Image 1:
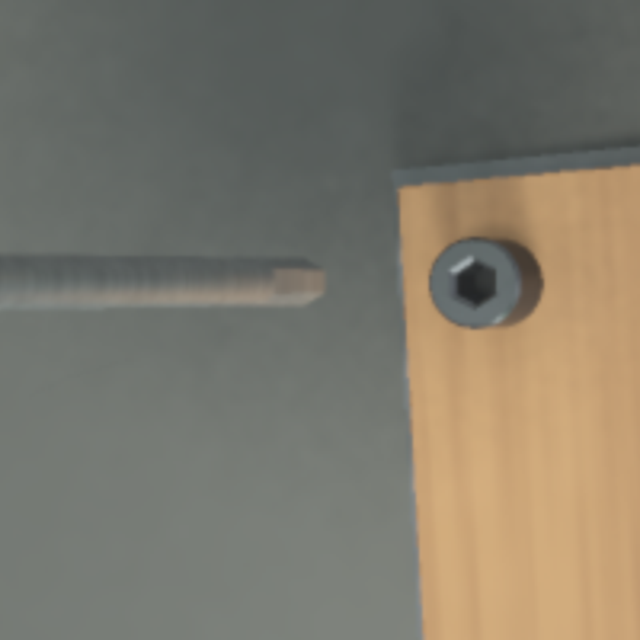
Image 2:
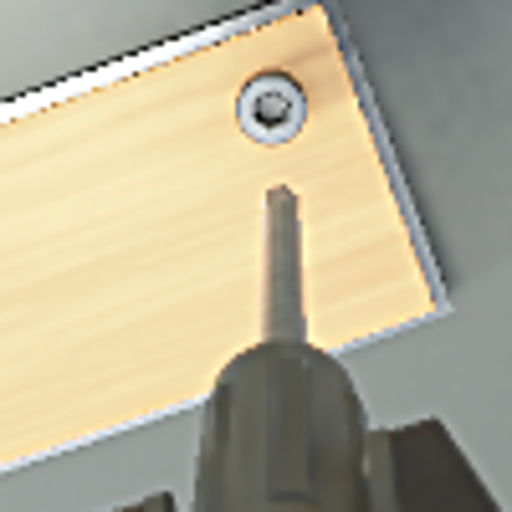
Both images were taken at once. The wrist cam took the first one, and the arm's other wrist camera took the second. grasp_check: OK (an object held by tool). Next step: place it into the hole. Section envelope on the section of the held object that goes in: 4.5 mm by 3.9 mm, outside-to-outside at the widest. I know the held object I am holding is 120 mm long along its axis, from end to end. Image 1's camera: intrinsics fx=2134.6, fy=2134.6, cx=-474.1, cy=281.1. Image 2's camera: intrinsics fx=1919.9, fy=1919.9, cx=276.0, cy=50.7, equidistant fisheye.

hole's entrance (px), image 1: [472, 283]
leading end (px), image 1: [306, 281]
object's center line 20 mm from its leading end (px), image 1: [196, 281]
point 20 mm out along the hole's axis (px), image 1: [388, 283]
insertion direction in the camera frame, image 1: [0.74, 0.00, 0.67]
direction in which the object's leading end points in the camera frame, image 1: [0.74, 0.00, 0.67]
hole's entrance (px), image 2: [271, 110]
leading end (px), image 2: [281, 201]
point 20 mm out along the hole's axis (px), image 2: [271, 135]
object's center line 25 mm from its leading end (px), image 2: [281, 250]
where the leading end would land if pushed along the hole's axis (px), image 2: [280, 134]
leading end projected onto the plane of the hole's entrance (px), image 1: [506, 281]

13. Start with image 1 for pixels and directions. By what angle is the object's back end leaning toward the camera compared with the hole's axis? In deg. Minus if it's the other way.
0

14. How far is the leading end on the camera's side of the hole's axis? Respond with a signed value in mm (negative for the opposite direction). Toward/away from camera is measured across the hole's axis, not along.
+3.8

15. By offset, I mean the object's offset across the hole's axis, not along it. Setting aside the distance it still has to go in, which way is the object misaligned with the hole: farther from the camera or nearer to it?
Nearer

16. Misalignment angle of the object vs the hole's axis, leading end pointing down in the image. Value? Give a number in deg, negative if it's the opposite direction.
0
